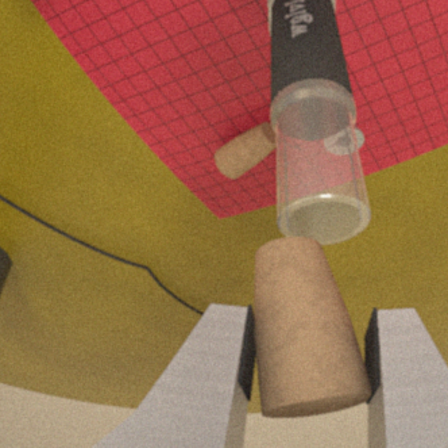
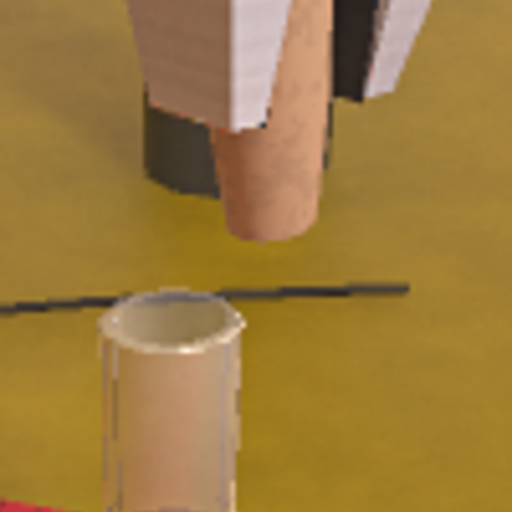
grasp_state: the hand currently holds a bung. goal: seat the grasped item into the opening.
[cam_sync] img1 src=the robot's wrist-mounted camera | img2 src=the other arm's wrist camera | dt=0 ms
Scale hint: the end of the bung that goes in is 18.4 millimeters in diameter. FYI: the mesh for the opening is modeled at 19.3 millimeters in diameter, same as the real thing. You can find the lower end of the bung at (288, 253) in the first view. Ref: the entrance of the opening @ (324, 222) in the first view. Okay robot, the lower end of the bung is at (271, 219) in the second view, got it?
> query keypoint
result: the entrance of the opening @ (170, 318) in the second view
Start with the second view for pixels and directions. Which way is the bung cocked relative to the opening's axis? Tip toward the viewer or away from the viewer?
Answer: Away
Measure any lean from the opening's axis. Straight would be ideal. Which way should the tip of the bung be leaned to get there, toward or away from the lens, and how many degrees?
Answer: Toward the lens, 4°
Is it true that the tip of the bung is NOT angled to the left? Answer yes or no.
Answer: yes
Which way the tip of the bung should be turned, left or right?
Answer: It should be turned to the left.
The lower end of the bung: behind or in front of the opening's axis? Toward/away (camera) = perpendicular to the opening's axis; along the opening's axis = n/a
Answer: In front
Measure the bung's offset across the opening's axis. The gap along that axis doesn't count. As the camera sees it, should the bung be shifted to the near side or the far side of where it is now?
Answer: the far side
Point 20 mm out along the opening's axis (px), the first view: (331, 290)
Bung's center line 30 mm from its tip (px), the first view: (313, 383)
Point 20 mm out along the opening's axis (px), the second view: (171, 191)
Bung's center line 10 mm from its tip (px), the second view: (268, 153)
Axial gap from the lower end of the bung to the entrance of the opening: 16.3 mm
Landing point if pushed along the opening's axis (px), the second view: (265, 323)
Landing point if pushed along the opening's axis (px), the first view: (286, 195)
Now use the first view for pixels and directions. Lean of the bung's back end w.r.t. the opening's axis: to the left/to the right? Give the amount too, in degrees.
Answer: Right, 7°
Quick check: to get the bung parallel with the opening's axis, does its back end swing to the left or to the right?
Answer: Left
